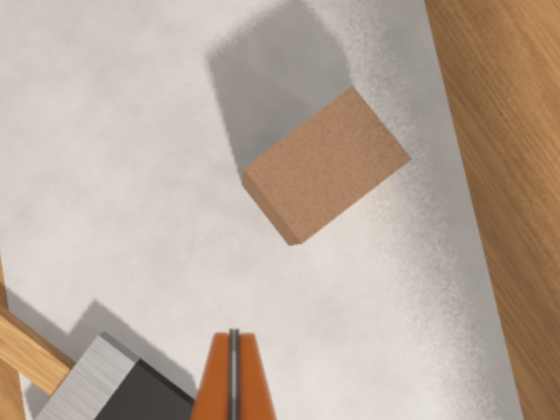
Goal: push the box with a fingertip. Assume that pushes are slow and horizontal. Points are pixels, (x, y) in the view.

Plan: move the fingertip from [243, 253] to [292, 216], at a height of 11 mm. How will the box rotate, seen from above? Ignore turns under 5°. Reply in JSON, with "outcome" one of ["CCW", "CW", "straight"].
{"outcome": "CCW"}
